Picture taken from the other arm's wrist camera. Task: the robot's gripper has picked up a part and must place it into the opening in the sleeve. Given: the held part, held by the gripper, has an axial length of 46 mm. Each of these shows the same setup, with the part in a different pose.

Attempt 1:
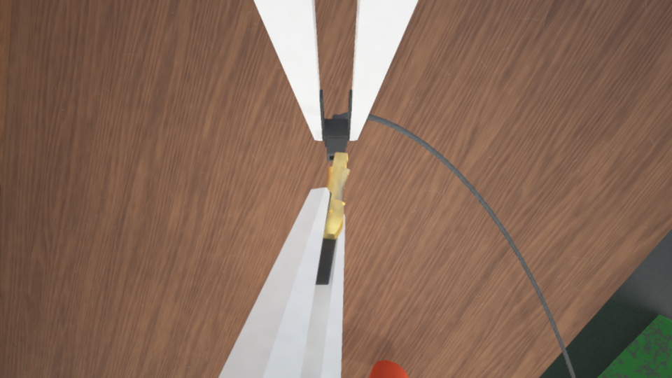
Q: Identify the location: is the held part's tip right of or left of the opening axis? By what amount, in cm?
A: 0.32 cm right
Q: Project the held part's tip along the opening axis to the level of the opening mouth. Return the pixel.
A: (341, 139)
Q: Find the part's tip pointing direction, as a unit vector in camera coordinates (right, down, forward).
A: [0.16, -0.79, 0.60]

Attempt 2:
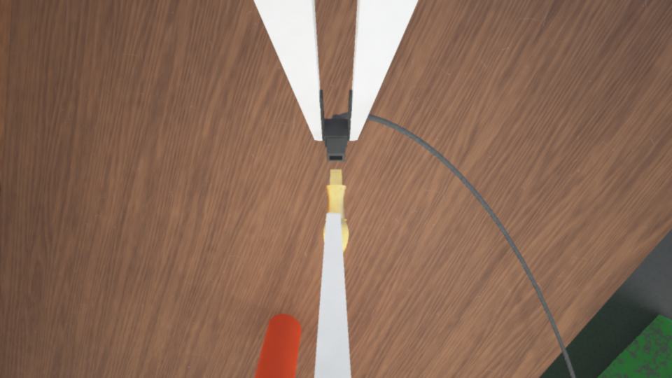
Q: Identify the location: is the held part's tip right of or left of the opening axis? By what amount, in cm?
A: 0.00 cm
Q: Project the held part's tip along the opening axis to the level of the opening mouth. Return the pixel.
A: (335, 158)
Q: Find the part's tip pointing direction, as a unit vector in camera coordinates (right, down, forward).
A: [0.00, -0.89, 0.45]

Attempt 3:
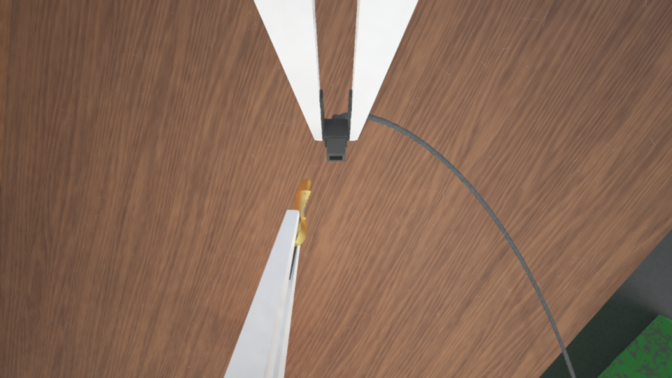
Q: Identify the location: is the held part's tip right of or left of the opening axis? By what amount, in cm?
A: 1.84 cm left
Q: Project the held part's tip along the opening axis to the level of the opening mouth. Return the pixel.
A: (305, 179)
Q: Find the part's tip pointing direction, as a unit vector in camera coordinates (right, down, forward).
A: [0.11, -0.81, 0.58]
